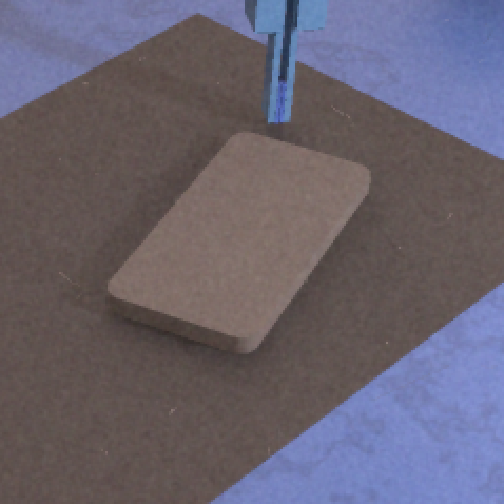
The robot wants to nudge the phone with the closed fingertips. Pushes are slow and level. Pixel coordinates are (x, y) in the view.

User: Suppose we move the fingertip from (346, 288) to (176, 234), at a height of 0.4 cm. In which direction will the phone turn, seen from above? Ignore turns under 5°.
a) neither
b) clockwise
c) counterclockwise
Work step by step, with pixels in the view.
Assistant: In the view, it goes mostly left.
The center of mass is at (243, 235).
The push's line passes below the center of mass.
Pushing left, below the center of mass, turns it clockwise.
Answer: b
